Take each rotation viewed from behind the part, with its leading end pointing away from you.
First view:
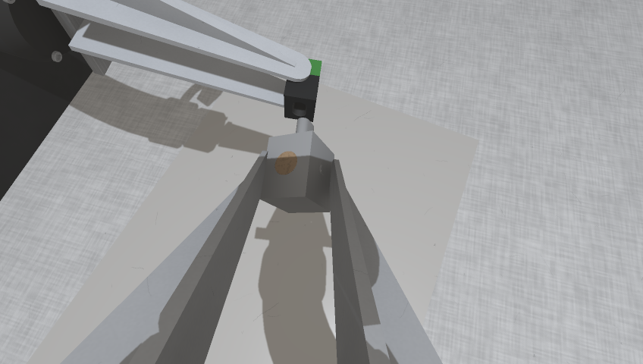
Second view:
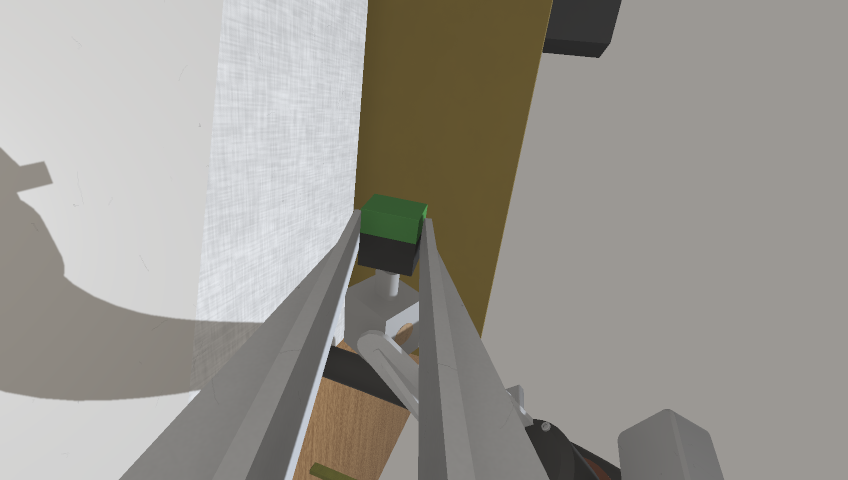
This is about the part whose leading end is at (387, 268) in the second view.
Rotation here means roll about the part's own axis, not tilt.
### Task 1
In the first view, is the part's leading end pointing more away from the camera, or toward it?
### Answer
Away
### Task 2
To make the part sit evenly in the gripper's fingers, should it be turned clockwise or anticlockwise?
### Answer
Clockwise
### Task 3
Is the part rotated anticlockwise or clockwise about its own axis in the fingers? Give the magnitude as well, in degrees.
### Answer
30.5° anticlockwise
